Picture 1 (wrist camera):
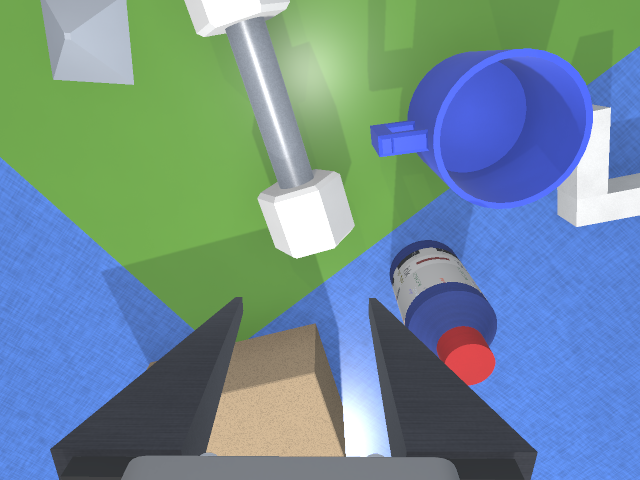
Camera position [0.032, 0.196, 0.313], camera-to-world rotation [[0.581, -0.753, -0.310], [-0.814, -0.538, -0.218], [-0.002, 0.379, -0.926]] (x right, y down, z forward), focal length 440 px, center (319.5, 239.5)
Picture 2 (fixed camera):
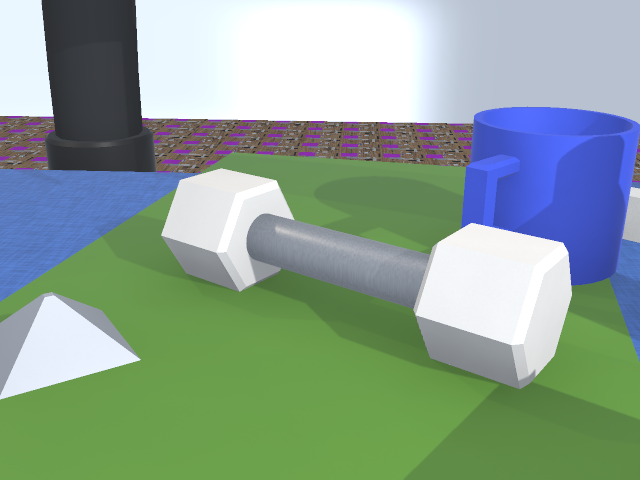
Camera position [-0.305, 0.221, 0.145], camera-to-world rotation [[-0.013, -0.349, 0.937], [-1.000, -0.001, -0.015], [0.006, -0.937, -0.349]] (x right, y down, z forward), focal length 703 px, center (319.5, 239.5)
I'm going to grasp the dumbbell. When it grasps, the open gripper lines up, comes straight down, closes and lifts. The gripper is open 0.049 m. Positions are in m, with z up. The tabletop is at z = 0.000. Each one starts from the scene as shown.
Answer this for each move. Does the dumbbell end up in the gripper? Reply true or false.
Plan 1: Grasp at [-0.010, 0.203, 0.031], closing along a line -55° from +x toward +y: false
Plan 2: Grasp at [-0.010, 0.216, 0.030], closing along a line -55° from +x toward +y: false
